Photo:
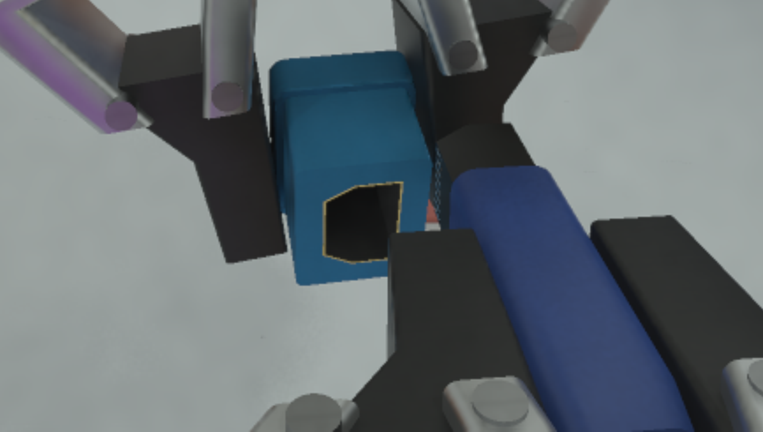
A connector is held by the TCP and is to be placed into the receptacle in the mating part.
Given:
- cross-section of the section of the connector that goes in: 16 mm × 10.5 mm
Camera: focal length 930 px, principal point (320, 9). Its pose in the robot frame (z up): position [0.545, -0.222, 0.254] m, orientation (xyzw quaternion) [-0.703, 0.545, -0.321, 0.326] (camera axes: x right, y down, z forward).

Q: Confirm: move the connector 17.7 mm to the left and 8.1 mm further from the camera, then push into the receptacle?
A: Not yet. Swing the connector's back end 15° further from the camera, pivoting on its tip. Then make that move, and guide it straight in.

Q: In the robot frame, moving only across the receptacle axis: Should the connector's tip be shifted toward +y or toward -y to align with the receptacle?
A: +y

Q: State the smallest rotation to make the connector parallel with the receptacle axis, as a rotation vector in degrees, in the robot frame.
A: [5, -13, 5]

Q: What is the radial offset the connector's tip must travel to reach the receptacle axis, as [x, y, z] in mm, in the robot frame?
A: [-4.9, 12.8, -13.8]

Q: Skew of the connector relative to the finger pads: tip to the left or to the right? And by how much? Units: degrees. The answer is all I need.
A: 0°
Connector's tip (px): (471, 173)
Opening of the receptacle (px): (361, 225)
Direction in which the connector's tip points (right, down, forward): [-0.08, -0.36, 0.93]
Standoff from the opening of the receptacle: 3.6 mm
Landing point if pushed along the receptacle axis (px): (464, 155)
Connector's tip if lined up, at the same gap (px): (365, 243)
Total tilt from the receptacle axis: 15°
